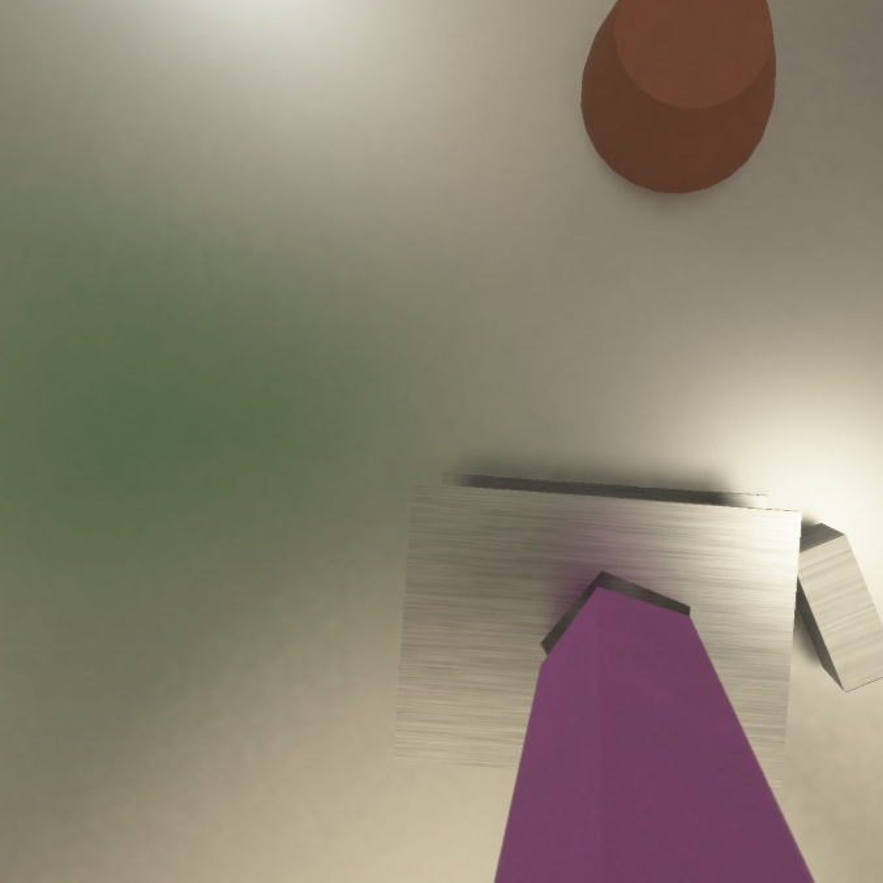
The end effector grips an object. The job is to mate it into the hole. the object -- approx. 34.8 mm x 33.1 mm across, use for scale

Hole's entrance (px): (621, 649)
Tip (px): (623, 665)
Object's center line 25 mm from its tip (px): (629, 723)
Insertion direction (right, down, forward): [0.00, 0.00, 1.00]
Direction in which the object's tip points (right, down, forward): [0.00, 0.00, 1.00]
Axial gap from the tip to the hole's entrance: 6 mm
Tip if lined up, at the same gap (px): (622, 660)
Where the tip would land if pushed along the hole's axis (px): (622, 654)
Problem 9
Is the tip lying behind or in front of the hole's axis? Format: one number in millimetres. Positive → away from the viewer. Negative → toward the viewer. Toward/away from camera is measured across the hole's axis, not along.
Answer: 1
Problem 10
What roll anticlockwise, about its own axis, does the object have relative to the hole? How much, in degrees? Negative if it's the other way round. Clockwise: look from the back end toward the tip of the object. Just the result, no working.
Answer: 4
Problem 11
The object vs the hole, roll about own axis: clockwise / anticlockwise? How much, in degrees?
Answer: 4° anticlockwise
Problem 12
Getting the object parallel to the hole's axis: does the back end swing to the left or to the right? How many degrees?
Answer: 0°
